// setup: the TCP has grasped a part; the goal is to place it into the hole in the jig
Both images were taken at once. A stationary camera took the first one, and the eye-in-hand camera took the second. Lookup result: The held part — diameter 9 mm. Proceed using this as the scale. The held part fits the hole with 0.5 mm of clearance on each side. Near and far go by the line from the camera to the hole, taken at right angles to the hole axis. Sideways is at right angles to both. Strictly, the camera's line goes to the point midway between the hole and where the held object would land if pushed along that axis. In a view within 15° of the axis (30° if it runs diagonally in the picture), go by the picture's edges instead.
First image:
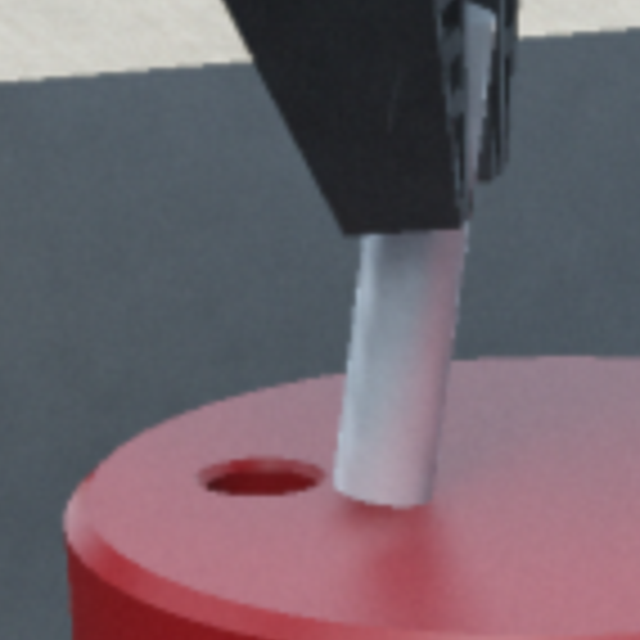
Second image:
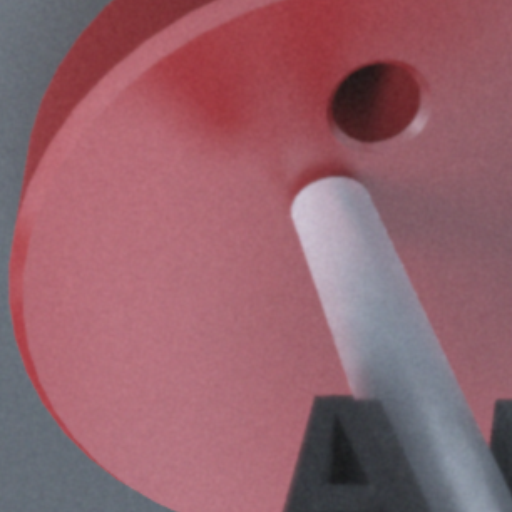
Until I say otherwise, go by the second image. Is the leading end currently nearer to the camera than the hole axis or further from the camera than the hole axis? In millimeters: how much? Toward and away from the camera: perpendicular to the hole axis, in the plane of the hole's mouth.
8.1 mm further
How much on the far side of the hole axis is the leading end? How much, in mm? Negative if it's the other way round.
8.1
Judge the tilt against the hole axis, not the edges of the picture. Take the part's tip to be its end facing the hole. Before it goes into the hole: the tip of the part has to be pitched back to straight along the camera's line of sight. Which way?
Away from the lens
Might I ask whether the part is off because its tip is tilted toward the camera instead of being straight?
Yes
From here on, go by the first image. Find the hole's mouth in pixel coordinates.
[260, 477]
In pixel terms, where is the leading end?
[383, 489]
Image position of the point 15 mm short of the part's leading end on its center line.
[403, 330]
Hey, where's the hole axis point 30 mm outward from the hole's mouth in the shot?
[242, 153]
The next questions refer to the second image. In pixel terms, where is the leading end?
[330, 206]
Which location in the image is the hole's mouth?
[379, 107]
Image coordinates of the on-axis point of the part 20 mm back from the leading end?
[395, 367]
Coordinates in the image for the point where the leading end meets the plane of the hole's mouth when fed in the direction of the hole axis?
[328, 202]
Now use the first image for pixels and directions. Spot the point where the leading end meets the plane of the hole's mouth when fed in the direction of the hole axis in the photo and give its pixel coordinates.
[383, 498]
